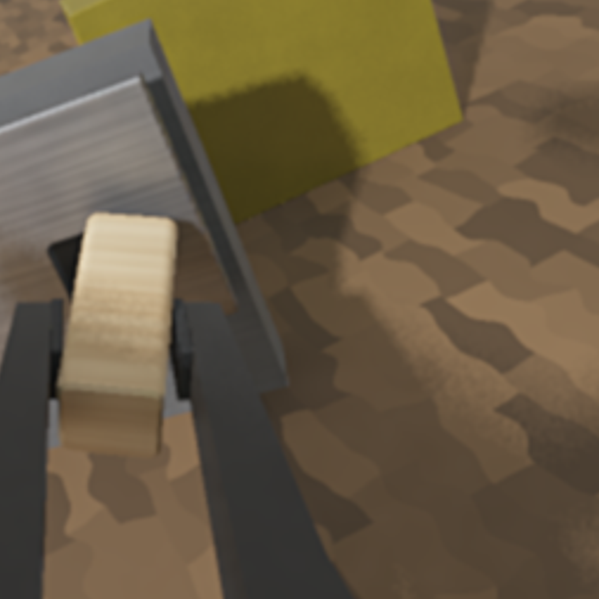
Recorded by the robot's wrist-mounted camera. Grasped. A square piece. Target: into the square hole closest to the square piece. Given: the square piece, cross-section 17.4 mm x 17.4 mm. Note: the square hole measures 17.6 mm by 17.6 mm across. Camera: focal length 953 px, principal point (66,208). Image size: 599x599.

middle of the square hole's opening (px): (97,266)
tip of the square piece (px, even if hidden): (131,247)
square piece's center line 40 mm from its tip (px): (112,403)
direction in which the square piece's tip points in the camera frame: [0.13, -0.62, 0.77]
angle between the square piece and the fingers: 14.7°
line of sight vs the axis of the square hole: 32.3°
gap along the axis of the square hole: 4.9 mm
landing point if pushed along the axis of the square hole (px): (132,235)

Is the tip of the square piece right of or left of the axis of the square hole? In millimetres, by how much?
right, 6.4 mm

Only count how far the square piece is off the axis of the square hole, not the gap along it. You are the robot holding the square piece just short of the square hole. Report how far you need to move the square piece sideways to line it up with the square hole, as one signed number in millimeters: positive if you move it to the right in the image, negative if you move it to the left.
-6.4 mm

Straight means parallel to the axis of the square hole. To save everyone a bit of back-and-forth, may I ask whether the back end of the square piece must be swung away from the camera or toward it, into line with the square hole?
Toward

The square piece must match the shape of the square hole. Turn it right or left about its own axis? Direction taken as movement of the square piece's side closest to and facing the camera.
left

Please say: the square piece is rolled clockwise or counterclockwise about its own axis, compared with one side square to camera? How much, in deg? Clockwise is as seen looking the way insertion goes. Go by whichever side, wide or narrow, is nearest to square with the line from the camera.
counterclockwise, 3.7°

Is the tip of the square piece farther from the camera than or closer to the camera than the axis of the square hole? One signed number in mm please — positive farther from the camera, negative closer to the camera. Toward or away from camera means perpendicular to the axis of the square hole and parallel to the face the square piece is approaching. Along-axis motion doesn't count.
-8.5

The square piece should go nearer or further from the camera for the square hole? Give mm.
Further, 8.5 mm.
